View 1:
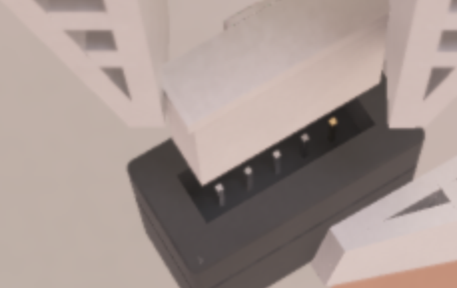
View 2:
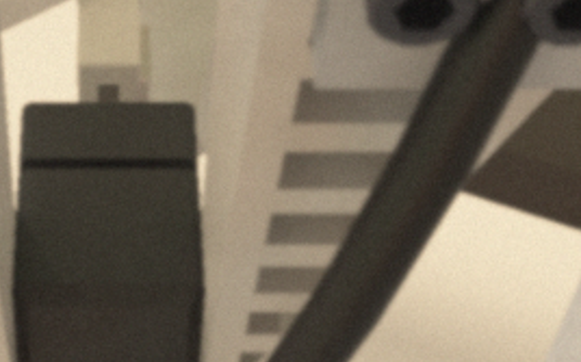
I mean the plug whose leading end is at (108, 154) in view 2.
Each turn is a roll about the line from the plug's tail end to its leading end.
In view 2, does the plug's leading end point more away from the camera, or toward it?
Toward
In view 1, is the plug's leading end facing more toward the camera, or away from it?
Away
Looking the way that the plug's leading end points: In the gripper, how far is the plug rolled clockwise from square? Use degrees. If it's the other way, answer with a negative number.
-32
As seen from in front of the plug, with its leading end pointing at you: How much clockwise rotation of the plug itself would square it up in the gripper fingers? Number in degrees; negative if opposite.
-32
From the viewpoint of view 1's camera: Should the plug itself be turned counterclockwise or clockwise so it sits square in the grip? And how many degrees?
32 degrees clockwise
